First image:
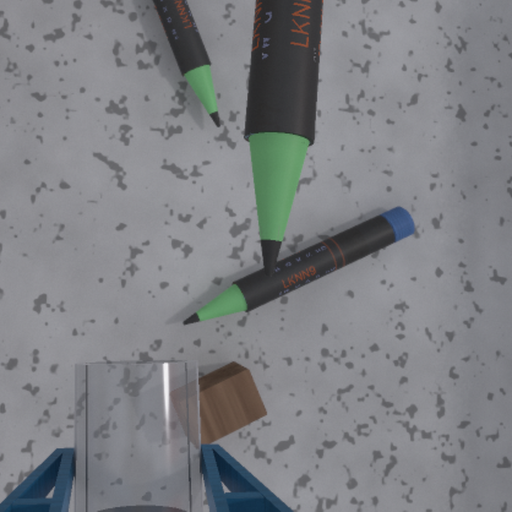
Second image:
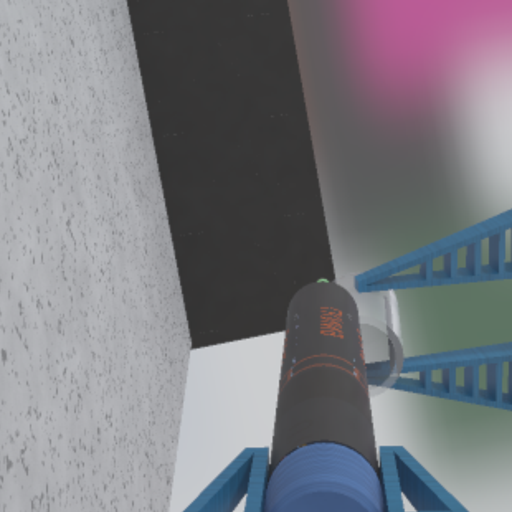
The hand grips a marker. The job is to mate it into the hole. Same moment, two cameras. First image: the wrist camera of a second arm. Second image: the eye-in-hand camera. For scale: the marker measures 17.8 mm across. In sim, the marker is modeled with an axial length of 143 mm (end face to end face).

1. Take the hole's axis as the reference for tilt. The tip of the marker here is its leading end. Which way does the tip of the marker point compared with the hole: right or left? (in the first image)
Left

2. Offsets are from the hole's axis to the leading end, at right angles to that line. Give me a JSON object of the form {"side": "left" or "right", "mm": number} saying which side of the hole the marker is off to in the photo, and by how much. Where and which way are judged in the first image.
{"side": "right", "mm": 31.7}

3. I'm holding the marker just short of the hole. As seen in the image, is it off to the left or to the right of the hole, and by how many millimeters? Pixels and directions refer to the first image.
To the right, 31.7 mm

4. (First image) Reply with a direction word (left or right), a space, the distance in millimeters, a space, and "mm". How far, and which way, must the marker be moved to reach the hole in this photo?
left 31.7 mm

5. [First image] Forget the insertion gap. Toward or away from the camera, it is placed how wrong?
Too far away from the camera

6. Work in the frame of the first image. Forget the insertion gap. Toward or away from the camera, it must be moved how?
Toward the camera

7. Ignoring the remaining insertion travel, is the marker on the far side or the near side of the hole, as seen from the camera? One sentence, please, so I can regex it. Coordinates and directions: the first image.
It is on the far side.
